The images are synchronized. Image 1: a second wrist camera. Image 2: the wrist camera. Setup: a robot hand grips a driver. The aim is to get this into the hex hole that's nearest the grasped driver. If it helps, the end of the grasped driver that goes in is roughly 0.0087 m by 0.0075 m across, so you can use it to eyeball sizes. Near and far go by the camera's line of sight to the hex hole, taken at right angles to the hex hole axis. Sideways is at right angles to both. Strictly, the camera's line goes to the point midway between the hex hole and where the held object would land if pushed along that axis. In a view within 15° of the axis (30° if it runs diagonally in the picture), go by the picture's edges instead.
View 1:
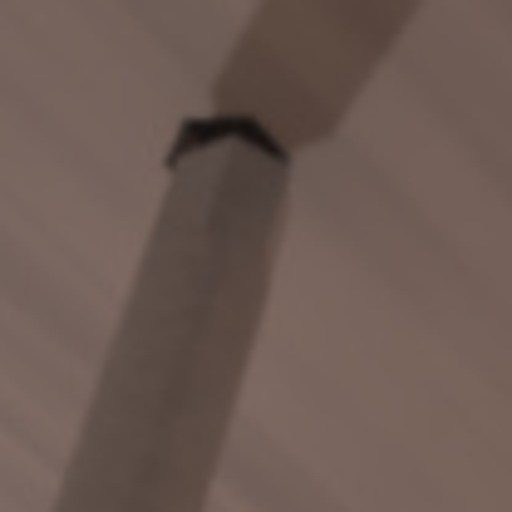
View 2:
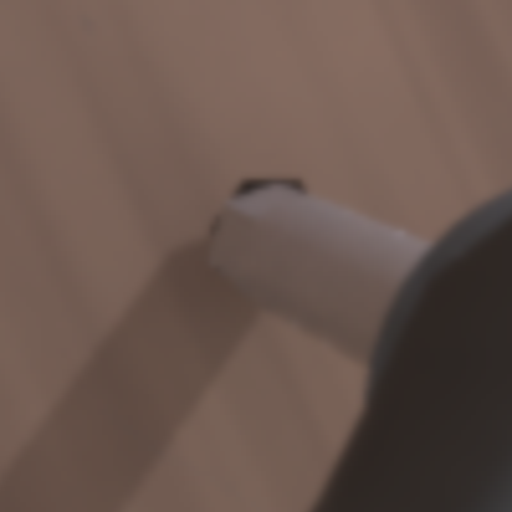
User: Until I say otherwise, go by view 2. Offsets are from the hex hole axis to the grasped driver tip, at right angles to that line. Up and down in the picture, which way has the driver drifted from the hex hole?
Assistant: Down
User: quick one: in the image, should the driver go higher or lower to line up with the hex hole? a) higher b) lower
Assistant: a
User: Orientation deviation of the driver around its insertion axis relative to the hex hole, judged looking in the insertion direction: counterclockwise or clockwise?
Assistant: counterclockwise
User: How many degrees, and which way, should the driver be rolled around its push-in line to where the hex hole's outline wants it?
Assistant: 21.5° clockwise.
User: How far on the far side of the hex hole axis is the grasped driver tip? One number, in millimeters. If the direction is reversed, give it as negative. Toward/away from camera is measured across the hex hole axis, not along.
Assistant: -1.0
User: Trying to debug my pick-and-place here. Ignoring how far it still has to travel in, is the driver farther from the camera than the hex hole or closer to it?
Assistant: Closer
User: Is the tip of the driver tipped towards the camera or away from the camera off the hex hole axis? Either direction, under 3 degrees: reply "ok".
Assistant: ok
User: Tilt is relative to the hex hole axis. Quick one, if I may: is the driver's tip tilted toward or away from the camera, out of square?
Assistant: Toward
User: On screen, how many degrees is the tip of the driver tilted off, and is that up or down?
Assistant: 2.9°, up
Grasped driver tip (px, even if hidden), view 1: (235, 182)
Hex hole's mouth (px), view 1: (227, 160)
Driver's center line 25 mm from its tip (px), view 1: (150, 443)
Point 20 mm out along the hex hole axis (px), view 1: (171, 373)
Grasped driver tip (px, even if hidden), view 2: (261, 239)
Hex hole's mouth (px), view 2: (267, 230)
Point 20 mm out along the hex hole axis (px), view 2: (342, 250)
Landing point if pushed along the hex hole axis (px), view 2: (252, 236)
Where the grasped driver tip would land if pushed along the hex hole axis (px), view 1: (242, 154)
